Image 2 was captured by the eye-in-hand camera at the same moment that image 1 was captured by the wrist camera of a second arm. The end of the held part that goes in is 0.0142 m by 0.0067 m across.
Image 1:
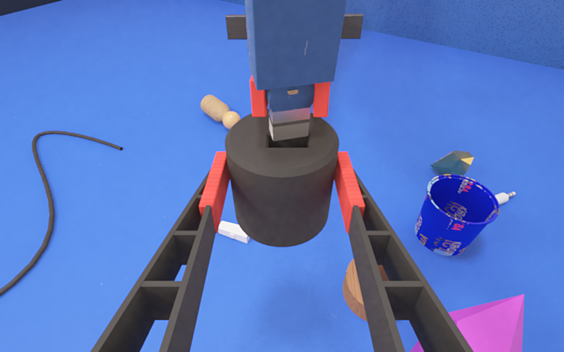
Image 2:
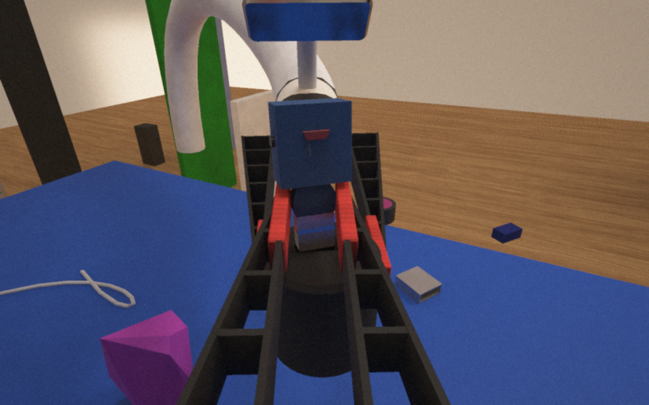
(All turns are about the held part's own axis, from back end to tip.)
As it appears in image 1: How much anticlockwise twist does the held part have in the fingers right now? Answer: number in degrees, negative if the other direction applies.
15
